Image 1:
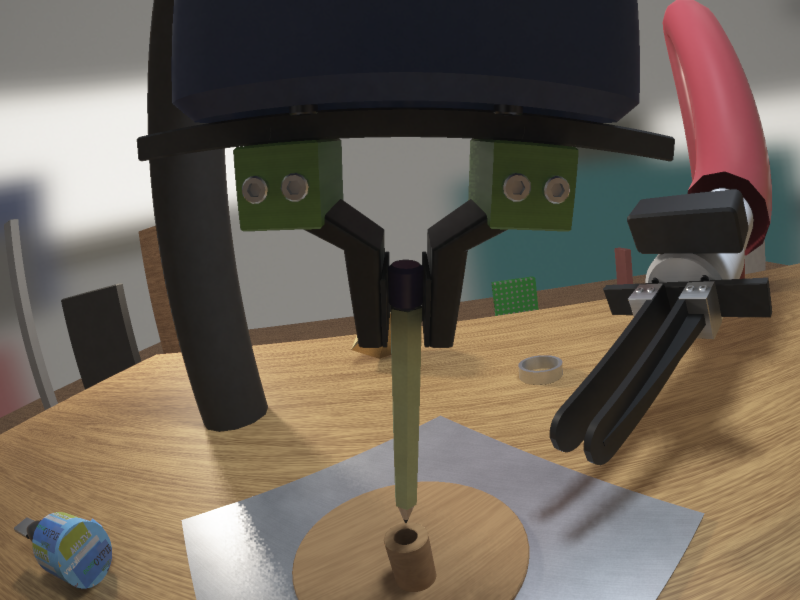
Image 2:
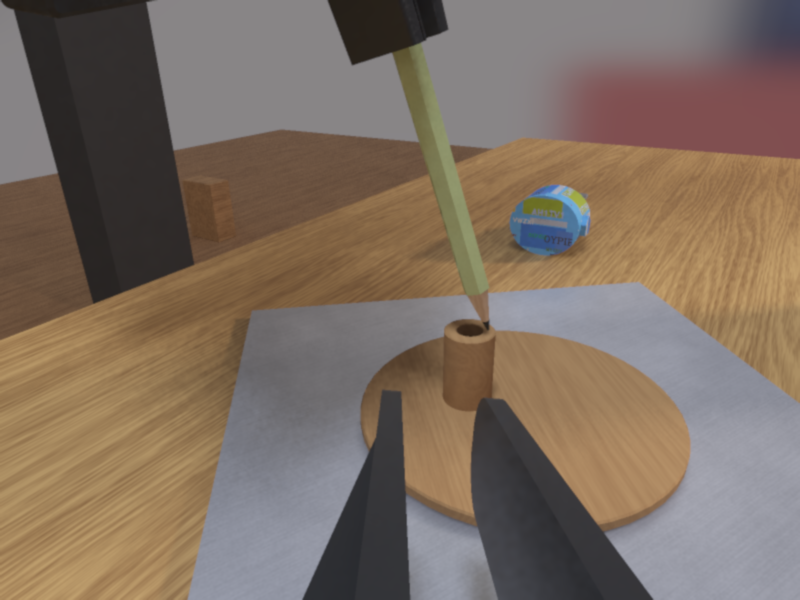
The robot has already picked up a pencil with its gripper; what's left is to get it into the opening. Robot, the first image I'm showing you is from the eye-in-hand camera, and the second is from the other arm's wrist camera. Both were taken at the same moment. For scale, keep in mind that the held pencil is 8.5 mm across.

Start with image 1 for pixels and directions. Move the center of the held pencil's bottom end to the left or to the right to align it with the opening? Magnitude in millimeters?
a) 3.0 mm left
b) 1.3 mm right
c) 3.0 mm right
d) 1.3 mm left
d
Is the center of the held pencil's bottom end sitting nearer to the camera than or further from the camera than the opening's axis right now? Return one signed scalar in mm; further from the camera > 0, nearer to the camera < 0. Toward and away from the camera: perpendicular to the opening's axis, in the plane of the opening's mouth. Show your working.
Image 1: bottom at x=405, y=522, opening at x=405, y=536
Image 2: bottom at x=488, y=329, opening at x=469, y=329
Let g be the gap along the axis, d the offset away from image 1's camera, and s the offset to the right in image 1
s ≈ 1.3 mm
In image 1 it looks 5.7 mm out along the axis: 0.71 g + 0.7 d = 5.7
In image 2 it looks 6.0 mm across the axis (right is positive): 0.98 d - 0.18 s = 6.0
Solving: g = 1.8 mm, d = 6.4 mm
Answer: 6.4
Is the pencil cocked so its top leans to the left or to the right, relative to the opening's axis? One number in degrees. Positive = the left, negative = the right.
-7
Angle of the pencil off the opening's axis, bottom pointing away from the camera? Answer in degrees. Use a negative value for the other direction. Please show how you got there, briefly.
If it were straight, the pencil would be seen about 47° from end-on
It's seen about 32° from end-on
Its top leans 47 - 32 = 15° nearer to the camera, so its bottom points further from the camera
Answer: 15
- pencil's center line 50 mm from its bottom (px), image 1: x=405, y=436
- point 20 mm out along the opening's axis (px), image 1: x=396, y=499
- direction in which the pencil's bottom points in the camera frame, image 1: [0.00, 0.92, 0.39]
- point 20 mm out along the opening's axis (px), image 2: x=471, y=274
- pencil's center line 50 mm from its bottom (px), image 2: x=446, y=186
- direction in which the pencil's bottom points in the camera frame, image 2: [0.31, 0.85, 0.42]
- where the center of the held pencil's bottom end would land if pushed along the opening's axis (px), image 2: x=488, y=334
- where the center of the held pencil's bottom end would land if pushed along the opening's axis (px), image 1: x=406, y=525
